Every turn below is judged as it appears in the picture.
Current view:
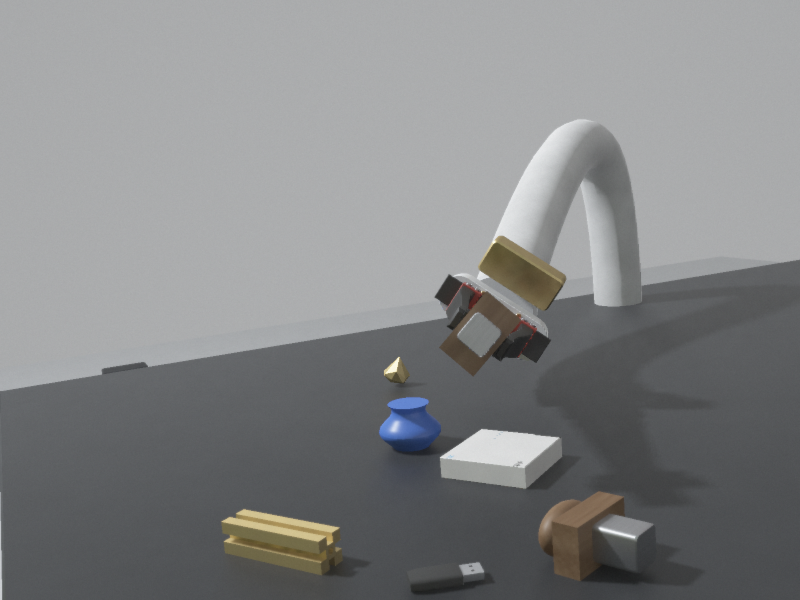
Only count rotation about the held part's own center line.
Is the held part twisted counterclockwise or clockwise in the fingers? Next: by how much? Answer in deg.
Clockwise, 7.3 degrees
